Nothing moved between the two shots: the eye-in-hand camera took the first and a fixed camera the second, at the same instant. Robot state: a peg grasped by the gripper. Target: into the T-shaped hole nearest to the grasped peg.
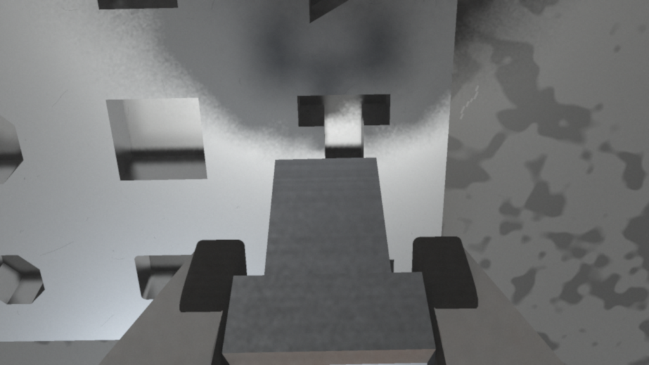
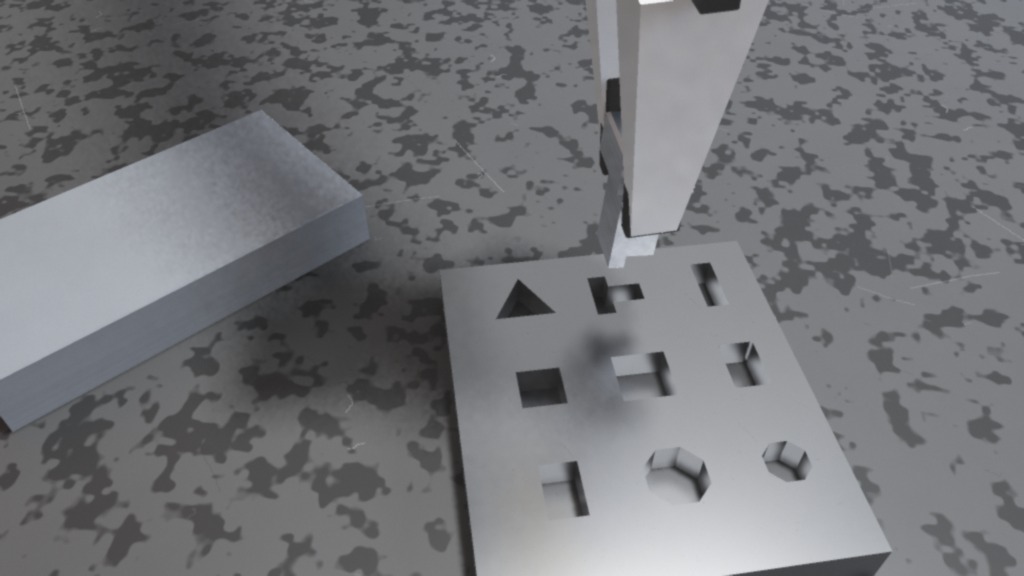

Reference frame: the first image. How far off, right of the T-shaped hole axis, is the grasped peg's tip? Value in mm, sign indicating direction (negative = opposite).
-3.5
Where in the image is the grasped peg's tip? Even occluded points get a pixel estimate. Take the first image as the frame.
(326, 198)
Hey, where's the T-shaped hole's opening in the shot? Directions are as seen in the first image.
(344, 136)
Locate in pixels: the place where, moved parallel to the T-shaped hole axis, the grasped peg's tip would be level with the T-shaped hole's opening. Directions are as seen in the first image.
(326, 136)
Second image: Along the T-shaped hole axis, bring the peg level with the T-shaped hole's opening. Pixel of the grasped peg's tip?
(619, 300)
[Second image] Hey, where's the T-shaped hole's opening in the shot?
(617, 293)
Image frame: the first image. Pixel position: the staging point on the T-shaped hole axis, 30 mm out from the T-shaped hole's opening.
(348, 219)
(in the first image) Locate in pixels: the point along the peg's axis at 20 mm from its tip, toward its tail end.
(328, 276)
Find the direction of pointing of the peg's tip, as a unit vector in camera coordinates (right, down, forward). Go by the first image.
[-0.01, -0.54, 0.84]
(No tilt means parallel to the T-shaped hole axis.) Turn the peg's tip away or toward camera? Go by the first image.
away
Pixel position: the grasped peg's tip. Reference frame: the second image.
(626, 250)
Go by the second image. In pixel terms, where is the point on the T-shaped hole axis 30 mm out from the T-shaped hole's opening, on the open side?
(626, 229)
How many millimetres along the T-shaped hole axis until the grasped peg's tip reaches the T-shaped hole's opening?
23.8 mm
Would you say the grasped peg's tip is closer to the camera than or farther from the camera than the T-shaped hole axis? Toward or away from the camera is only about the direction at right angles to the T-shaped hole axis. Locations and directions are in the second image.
closer
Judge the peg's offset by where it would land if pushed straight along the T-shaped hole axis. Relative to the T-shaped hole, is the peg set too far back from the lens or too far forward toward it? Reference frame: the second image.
Too far forward toward the lens, 3.3 mm.
